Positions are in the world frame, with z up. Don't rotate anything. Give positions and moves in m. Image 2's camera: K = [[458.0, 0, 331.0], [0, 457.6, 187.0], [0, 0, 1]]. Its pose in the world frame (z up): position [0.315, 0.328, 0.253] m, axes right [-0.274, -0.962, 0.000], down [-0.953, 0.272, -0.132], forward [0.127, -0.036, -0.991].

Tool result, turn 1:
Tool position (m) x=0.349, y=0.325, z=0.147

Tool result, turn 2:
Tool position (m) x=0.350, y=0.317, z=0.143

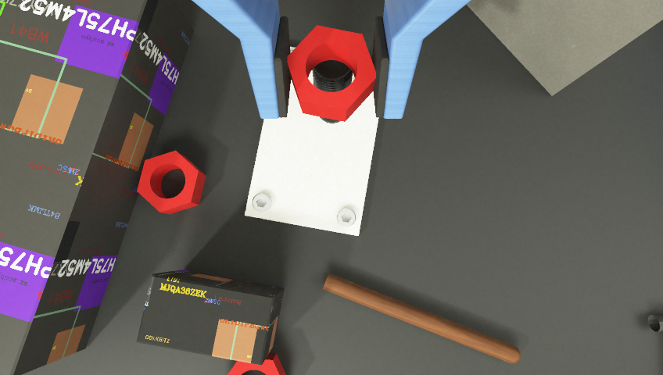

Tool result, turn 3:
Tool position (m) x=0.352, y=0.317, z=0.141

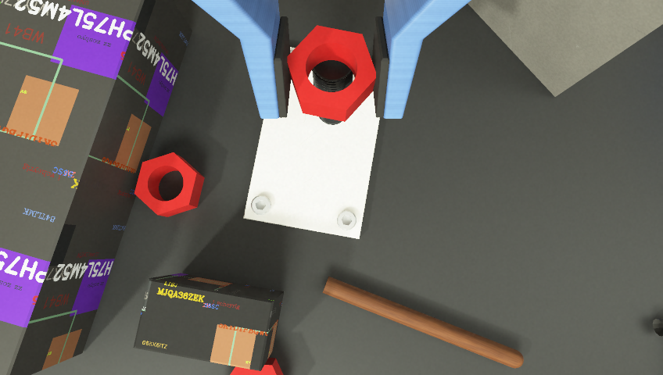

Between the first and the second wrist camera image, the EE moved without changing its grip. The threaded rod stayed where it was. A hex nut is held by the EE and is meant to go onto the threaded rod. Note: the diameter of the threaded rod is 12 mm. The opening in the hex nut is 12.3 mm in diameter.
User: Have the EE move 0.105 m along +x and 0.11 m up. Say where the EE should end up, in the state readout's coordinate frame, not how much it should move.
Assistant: x=0.457, y=0.317, z=0.251
